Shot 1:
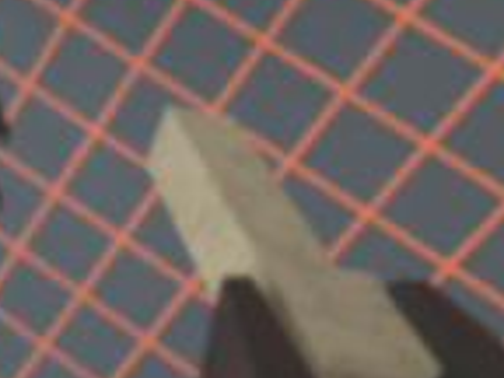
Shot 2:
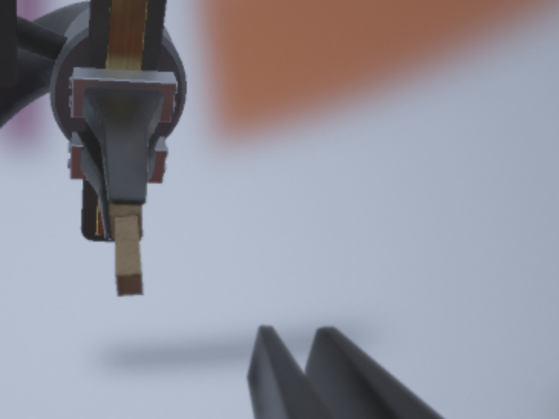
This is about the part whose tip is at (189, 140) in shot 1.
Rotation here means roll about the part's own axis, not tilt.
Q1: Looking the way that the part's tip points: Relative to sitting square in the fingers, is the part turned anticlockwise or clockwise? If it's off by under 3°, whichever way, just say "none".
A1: Clockwise
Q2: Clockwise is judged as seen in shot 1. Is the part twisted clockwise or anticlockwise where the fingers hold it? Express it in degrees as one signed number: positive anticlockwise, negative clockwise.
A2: -9
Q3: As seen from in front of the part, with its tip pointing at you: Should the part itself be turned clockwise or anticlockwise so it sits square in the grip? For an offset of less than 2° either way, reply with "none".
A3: Clockwise
